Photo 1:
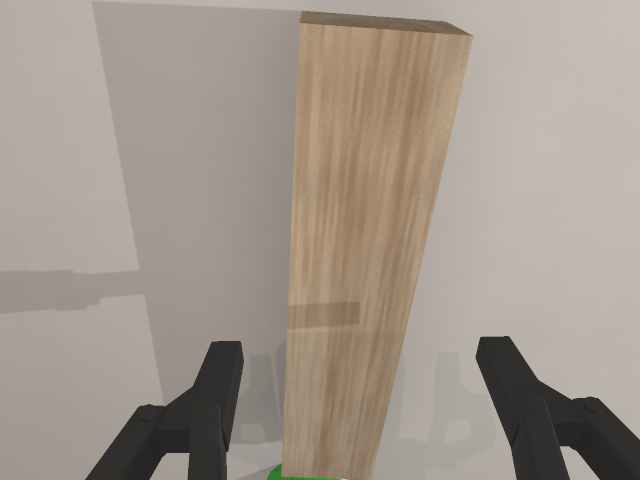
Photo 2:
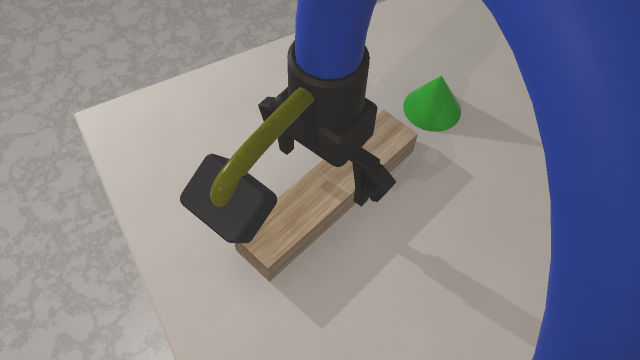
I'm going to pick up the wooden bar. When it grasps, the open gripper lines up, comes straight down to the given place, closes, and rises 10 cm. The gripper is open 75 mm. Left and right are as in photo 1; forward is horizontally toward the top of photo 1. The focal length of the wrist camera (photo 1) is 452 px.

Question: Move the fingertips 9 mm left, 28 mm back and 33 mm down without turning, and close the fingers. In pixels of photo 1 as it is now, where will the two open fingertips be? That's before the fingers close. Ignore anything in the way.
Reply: (238, 341) and (419, 338)

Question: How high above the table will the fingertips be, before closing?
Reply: 17 mm

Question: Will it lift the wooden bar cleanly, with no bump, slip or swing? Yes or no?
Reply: Yes
